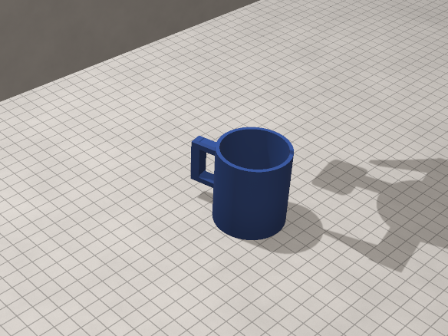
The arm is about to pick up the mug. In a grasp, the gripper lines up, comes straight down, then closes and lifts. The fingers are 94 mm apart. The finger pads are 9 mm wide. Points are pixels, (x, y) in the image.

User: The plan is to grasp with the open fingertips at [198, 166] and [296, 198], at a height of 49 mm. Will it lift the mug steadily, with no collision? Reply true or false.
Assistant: true
